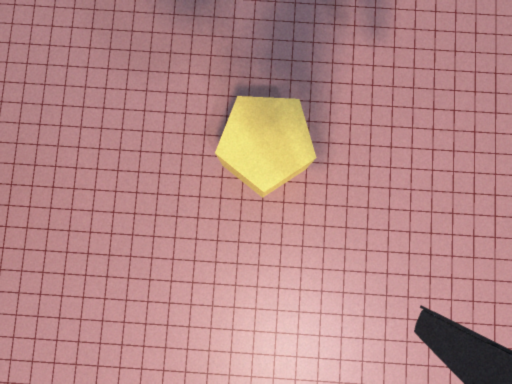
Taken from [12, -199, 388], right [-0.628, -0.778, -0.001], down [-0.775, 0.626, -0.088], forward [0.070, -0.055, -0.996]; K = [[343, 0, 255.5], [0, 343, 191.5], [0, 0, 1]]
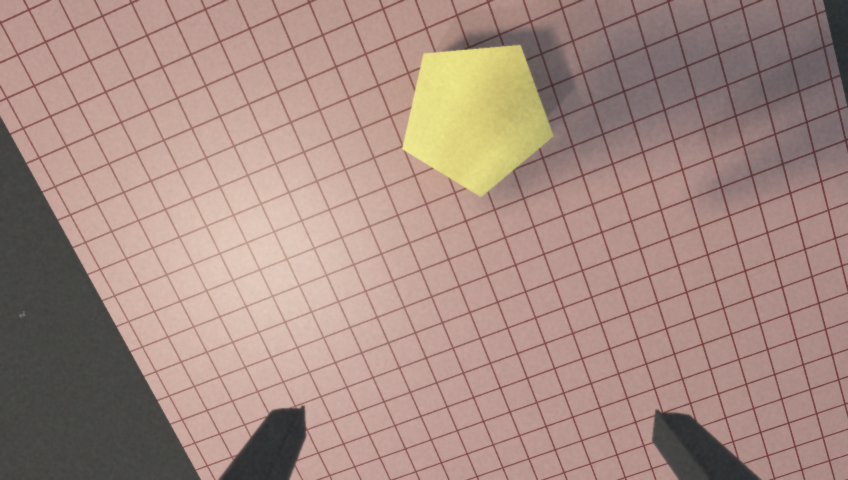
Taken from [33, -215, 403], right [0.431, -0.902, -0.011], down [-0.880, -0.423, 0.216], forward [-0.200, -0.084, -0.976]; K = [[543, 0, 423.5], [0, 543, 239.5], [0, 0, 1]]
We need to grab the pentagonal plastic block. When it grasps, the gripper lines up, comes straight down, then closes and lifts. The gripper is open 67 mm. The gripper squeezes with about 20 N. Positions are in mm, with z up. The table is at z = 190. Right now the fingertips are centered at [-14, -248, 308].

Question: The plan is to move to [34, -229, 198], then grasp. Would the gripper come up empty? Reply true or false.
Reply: false
